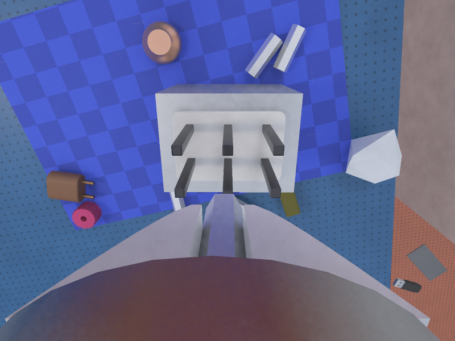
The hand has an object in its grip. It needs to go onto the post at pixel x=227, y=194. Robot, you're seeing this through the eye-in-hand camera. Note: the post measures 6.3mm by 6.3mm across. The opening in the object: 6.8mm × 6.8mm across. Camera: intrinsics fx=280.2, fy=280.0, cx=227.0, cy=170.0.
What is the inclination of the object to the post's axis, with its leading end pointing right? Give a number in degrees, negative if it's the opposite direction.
0
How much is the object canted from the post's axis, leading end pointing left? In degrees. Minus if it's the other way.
0
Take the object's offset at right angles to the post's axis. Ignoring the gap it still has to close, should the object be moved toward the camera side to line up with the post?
No
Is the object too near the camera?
Yes
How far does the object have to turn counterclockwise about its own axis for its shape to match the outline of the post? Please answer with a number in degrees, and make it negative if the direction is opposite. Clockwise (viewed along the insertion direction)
0
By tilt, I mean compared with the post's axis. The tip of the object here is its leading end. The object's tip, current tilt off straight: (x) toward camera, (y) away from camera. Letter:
y
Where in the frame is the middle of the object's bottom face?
(224, 208)
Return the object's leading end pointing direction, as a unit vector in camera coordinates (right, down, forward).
[0.01, -0.32, 0.95]
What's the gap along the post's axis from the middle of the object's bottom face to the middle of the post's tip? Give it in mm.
49.1 mm
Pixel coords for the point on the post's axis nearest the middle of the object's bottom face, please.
(227, 241)
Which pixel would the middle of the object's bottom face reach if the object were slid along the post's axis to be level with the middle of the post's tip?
(225, 168)
